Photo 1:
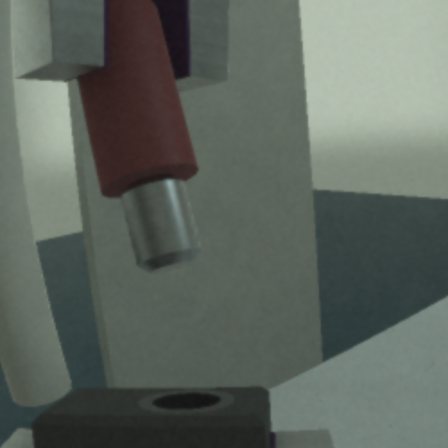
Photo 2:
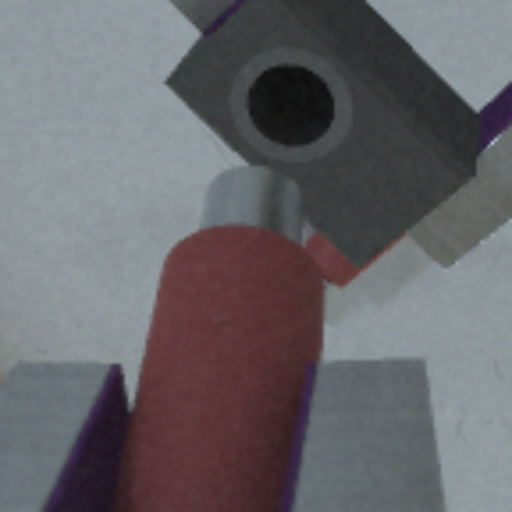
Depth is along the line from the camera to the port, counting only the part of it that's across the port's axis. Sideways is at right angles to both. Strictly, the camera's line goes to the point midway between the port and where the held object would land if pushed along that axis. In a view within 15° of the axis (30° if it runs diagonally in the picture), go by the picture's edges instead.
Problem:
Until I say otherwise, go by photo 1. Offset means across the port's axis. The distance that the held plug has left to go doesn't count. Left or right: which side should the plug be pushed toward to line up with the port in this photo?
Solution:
right
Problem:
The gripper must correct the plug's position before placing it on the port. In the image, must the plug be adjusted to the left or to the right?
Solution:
To the right
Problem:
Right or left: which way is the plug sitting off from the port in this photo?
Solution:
left
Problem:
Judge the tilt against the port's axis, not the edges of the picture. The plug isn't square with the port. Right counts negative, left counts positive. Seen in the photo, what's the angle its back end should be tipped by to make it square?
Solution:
-12°
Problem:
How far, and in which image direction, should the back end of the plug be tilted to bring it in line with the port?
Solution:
12° to the right
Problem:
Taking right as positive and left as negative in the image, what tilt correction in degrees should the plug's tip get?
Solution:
-12°
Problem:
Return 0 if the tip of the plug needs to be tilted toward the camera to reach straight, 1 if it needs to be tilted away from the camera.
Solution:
1
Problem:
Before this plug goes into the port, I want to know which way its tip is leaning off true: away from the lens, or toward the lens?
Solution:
Toward the lens
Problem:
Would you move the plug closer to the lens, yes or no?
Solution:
Yes
